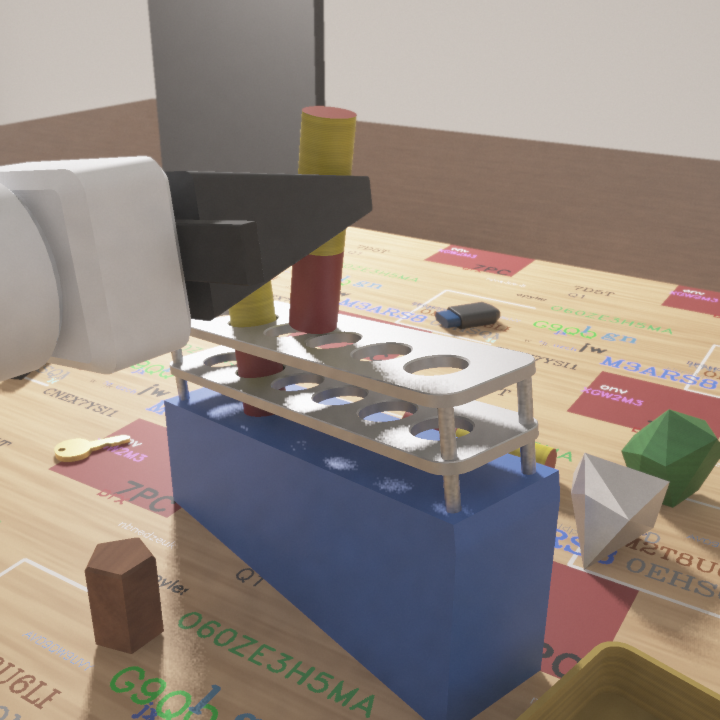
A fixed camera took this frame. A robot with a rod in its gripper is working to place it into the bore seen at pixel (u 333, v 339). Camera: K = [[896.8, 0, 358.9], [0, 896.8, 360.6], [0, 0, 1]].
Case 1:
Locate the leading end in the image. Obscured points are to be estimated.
x=312, y=323
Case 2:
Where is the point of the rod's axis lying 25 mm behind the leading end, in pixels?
x=317, y=263
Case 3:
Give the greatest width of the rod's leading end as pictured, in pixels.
49 px
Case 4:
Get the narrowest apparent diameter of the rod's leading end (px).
21 px
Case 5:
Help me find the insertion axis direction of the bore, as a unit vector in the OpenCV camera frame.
[0.10, 0.95, 0.29]
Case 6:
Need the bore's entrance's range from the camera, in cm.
33.7 cm
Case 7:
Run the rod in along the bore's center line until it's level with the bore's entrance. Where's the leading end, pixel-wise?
x=313, y=329
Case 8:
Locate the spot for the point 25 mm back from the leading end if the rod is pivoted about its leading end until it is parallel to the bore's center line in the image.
x=305, y=260
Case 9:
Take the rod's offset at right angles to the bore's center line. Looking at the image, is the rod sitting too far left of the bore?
Yes
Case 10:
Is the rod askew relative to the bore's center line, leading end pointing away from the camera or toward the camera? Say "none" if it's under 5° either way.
away
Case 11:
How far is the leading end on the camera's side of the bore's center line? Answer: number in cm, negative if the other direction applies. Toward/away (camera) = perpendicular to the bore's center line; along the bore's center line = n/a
-1.8
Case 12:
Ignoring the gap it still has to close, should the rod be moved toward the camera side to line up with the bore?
Yes
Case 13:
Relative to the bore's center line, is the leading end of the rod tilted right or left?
left
